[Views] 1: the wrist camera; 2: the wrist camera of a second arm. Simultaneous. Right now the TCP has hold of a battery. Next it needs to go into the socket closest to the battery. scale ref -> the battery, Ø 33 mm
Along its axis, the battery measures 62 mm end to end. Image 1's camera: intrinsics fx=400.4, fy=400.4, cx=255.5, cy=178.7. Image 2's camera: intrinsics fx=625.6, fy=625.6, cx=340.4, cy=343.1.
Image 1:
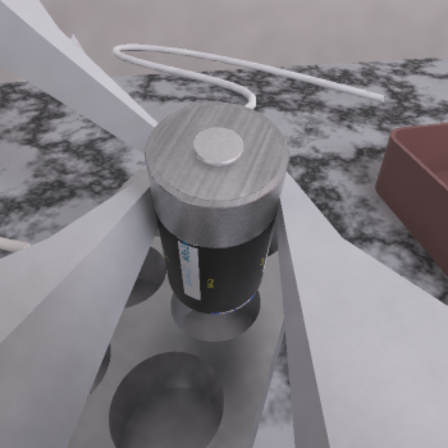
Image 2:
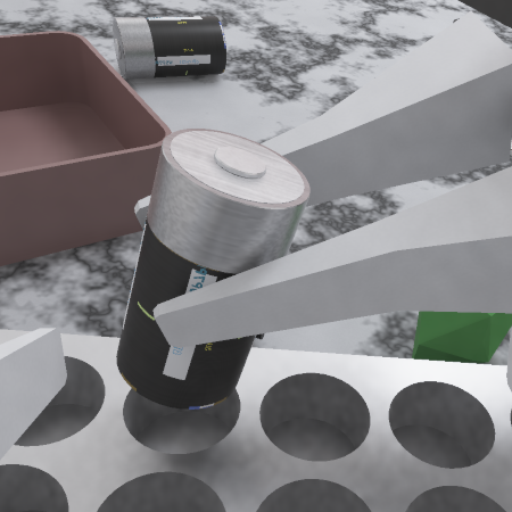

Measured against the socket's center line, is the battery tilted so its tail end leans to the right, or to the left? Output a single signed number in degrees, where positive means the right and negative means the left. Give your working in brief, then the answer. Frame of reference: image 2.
Tip at [179, 365]
50 mm back along its center line: [226, 208]
If it were straight, that would be at [168, 210]
The difference has a component of 58.4 px to the right
At about 4.61 px/mm, that's 58.4 / 4.61 = 12.7 mm
Its tail end leans asin(12.7 / 50) = 15° that way, so its tip points to the left
=> 15
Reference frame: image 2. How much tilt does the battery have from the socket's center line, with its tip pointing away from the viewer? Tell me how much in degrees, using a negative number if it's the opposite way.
-4
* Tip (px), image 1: [215, 267]
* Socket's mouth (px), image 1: [216, 300]
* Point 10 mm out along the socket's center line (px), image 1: [216, 283]
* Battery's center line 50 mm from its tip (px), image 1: [217, 177]
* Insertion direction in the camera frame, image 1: [-0.05, 0.81, 0.59]
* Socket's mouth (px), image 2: [182, 406]
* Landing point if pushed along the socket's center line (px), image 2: [182, 406]
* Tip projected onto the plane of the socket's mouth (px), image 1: [216, 300]
